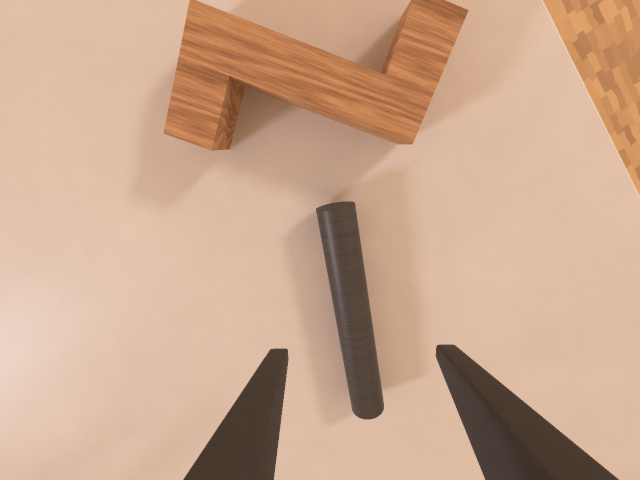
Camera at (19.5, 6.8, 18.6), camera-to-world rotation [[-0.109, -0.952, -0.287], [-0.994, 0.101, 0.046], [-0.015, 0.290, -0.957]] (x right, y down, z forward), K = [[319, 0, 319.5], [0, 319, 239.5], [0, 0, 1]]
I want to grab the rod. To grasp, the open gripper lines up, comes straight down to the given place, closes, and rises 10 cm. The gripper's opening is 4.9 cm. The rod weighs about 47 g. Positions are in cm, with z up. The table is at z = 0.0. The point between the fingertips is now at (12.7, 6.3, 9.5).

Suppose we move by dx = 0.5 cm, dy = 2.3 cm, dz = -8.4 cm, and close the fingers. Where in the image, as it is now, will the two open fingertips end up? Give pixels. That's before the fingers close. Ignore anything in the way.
(264, 259) and (348, 256)

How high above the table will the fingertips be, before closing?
1.1 cm

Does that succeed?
No.
